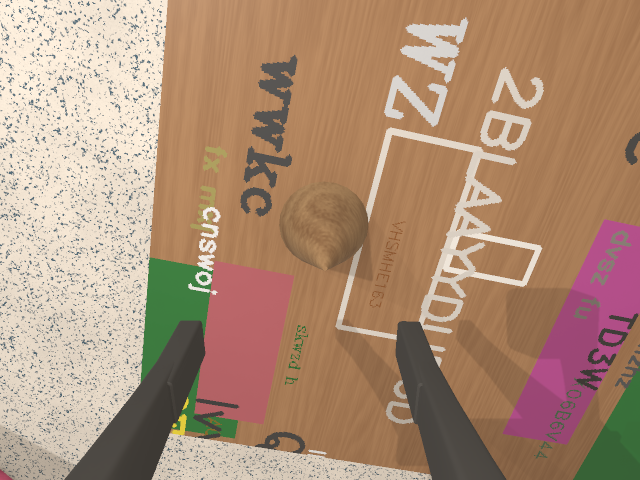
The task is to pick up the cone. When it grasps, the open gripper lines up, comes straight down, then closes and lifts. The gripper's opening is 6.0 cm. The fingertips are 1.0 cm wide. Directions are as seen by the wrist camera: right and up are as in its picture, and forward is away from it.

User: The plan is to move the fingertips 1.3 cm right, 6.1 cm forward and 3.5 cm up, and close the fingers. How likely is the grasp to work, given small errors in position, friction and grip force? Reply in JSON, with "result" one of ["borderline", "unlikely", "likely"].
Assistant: {"result": "unlikely"}

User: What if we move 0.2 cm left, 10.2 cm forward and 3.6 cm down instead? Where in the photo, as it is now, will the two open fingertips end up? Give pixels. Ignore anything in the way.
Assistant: (251, 360) and (360, 360)

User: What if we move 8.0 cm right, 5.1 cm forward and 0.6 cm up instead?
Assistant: (420, 297) and (558, 298)

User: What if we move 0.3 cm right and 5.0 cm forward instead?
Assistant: (242, 310) and (381, 311)

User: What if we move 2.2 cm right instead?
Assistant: (275, 337) and (467, 338)

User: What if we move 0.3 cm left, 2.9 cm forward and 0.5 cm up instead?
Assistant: (217, 307) and (374, 307)

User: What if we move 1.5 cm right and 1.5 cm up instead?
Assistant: (252, 289) and (444, 290)

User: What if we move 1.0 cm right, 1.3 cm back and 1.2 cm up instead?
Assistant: (228, 305) and (441, 306)

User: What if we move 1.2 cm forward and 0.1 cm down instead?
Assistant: (213, 332) and (390, 332)
